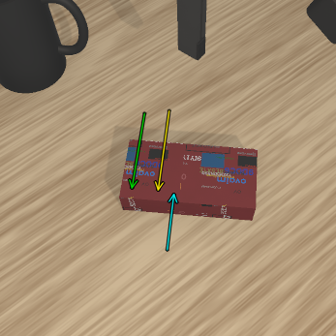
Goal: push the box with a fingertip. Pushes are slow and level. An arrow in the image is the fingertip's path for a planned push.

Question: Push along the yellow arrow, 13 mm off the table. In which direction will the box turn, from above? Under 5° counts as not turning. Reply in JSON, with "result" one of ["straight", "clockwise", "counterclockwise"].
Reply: {"result": "counterclockwise"}

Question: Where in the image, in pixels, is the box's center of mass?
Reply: (190, 179)

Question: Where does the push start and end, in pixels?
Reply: From (169, 110) to (158, 189)
